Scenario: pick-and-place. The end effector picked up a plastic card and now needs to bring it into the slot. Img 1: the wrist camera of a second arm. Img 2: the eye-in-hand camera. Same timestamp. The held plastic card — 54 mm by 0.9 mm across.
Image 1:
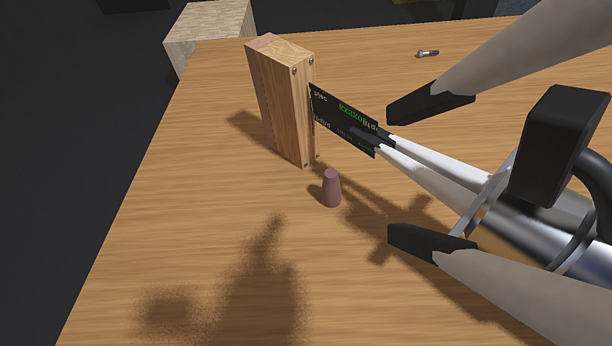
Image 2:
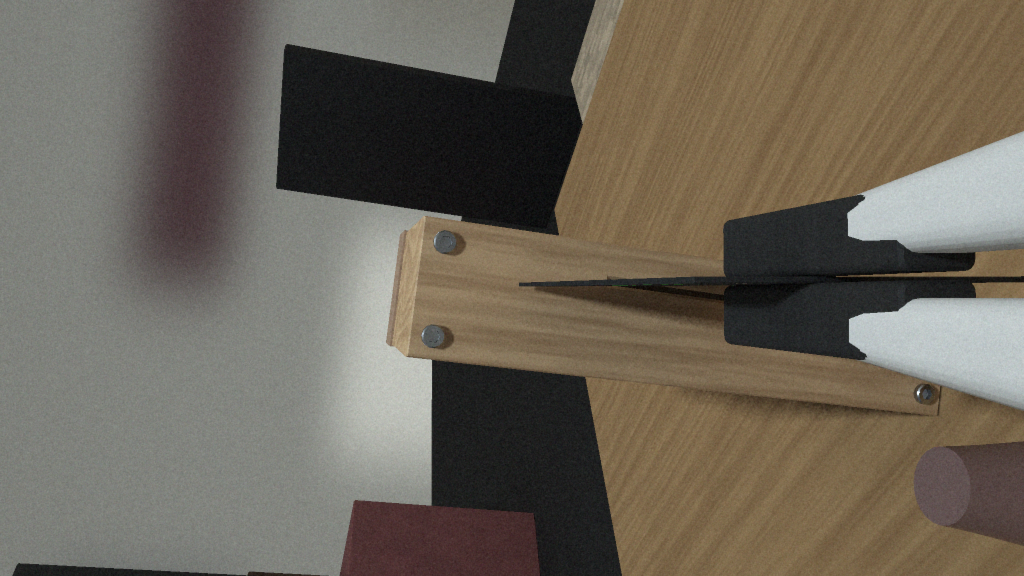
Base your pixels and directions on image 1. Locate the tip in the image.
(311, 102)

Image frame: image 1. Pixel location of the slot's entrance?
(312, 118)

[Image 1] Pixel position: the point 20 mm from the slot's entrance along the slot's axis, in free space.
(325, 126)

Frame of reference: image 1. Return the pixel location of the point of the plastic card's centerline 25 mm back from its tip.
(328, 112)

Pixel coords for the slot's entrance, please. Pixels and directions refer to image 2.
(712, 296)

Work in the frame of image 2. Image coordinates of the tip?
(626, 284)

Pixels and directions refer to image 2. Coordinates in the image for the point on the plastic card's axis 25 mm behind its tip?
(672, 283)

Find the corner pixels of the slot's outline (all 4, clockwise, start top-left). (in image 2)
(612, 279), (807, 306), (806, 312), (612, 285)

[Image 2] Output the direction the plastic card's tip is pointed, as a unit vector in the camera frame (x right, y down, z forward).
[-0.26, 0.00, 0.97]

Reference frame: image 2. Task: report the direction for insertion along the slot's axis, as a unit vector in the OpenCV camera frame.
[-0.21, 0.01, 0.98]

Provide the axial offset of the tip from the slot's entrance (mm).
1

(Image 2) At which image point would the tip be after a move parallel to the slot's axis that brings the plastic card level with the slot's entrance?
(624, 284)

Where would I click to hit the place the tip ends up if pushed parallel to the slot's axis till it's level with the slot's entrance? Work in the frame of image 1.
(310, 101)

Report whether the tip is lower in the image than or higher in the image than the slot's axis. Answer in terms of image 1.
Higher

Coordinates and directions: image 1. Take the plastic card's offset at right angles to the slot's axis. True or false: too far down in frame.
False

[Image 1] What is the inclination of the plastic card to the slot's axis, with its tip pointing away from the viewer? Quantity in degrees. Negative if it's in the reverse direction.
-2

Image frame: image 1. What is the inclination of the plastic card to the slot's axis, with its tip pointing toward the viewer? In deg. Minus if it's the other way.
+2

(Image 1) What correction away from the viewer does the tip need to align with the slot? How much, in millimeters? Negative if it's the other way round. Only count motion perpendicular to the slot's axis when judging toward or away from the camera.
+18

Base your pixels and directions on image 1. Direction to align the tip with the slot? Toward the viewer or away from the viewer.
Away

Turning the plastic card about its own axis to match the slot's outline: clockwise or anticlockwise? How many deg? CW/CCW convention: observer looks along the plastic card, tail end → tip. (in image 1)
8° clockwise

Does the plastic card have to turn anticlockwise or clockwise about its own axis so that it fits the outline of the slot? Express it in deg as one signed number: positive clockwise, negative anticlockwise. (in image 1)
+8

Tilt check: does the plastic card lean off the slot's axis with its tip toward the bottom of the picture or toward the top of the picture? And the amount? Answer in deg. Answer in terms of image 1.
2° up

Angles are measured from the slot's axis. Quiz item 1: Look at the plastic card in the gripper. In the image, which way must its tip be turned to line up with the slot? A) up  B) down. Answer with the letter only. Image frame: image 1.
B

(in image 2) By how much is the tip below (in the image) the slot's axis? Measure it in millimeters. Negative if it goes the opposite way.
-3

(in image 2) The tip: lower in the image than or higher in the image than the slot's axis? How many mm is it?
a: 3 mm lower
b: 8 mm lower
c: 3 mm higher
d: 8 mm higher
c
